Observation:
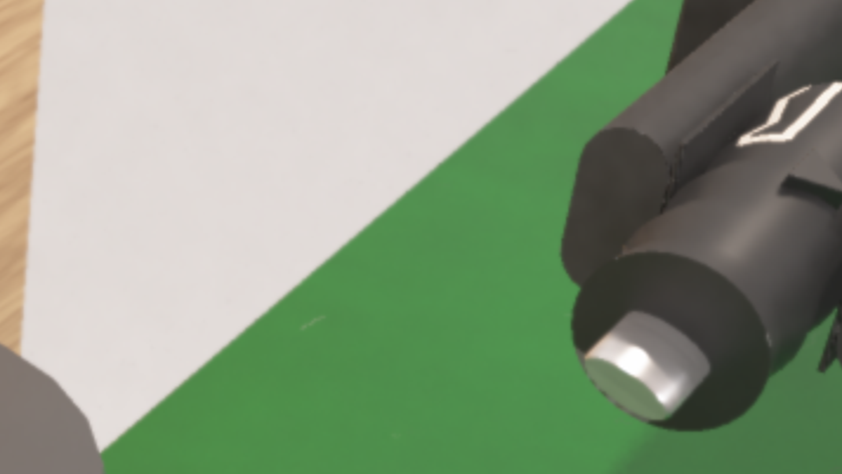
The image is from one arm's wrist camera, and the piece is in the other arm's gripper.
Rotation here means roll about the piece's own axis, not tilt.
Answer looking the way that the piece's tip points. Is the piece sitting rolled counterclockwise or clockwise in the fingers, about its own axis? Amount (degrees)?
counterclockwise, 20 deg
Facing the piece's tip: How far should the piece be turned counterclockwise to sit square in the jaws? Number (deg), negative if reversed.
20
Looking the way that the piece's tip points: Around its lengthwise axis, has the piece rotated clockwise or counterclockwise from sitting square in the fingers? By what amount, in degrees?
counterclockwise, 20 deg
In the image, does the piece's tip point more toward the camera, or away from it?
toward
